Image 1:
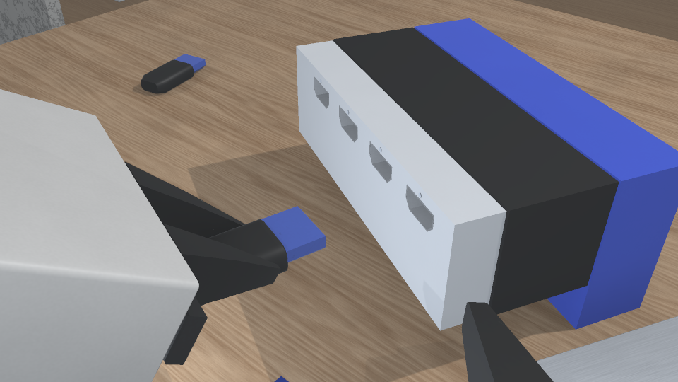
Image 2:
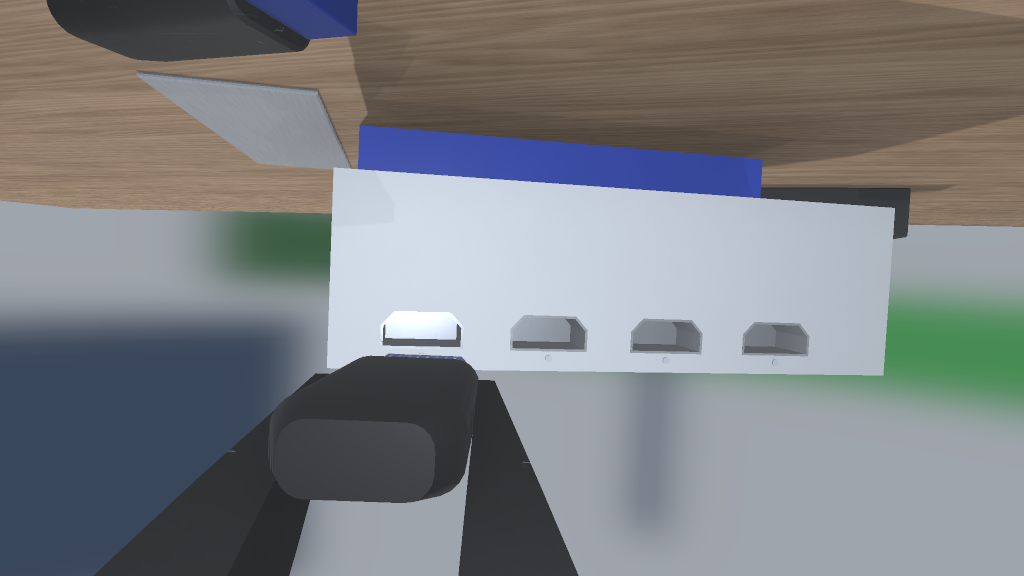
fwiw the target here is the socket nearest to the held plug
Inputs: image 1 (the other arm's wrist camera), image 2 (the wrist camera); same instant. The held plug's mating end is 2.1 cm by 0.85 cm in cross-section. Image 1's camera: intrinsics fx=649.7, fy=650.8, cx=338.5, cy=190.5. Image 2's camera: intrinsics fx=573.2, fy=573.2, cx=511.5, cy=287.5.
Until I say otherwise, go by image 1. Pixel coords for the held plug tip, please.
[312, 229]

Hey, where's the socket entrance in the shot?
[419, 210]

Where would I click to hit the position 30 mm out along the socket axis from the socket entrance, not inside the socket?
[349, 227]

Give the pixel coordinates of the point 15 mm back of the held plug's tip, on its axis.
[275, 243]

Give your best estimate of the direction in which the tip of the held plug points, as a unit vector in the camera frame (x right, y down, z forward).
[0.86, -0.31, 0.41]

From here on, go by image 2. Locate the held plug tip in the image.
[424, 375]

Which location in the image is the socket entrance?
[422, 330]

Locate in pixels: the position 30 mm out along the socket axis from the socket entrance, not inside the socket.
[425, 345]

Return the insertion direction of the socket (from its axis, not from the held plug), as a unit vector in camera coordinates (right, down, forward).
[-0.17, -0.05, 0.98]

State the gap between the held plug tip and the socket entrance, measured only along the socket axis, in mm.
45

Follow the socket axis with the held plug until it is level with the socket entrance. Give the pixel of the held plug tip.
[420, 344]

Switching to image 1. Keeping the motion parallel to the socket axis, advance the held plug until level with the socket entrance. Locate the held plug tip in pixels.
[420, 202]

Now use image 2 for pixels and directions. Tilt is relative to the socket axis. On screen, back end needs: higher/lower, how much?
Lower, 2°

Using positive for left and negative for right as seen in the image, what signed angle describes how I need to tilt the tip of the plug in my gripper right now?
9°

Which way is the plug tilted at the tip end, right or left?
Right

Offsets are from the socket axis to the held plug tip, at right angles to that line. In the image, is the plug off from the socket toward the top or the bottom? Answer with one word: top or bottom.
bottom

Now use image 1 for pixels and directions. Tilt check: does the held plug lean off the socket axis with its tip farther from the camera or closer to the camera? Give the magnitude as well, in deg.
6 degrees farther

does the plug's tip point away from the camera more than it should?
yes
